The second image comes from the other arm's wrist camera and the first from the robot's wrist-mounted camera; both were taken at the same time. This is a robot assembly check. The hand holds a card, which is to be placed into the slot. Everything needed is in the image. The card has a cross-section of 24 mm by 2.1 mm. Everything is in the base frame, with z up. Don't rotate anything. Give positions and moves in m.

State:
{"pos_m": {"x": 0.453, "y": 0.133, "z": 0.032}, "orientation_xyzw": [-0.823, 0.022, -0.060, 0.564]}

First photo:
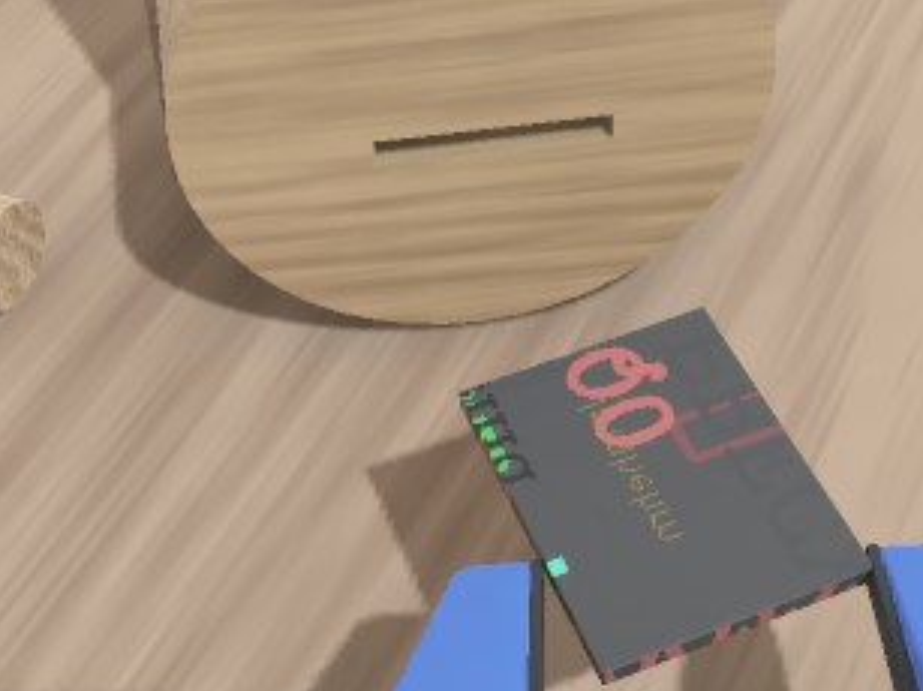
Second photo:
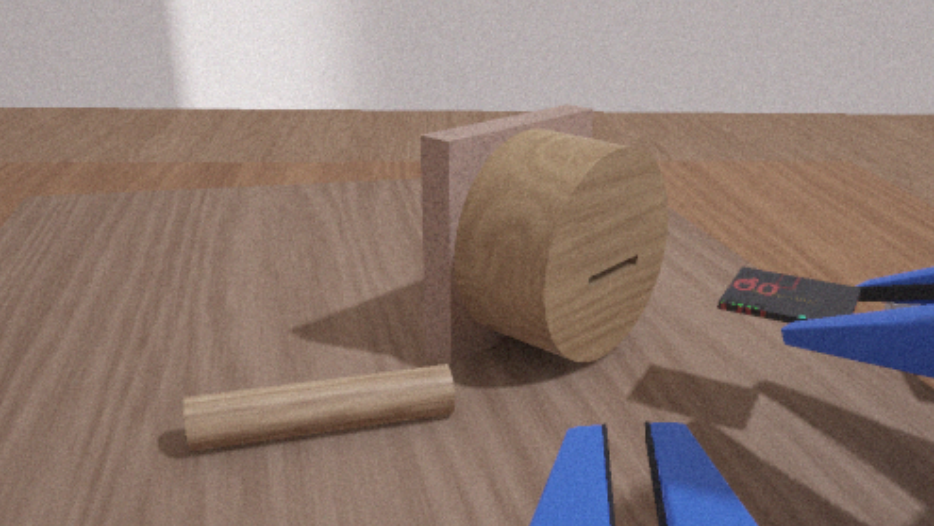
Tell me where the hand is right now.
{"x": 0.453, "y": 0.133, "z": 0.032}
